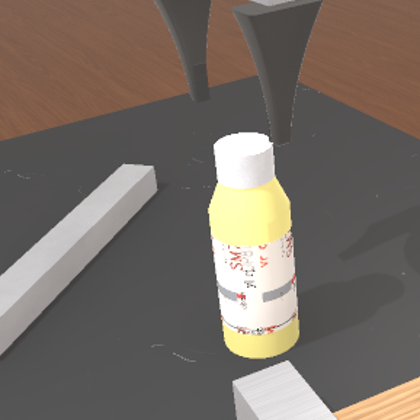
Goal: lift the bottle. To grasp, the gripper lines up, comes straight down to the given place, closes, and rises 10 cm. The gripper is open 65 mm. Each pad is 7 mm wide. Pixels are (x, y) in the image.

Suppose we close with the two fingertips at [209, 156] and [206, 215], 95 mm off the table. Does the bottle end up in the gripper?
No
